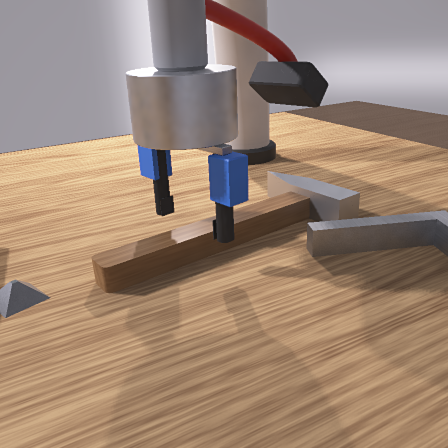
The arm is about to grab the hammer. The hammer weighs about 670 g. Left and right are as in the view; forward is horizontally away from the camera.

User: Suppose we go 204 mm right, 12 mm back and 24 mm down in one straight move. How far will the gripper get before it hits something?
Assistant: About 40 mm
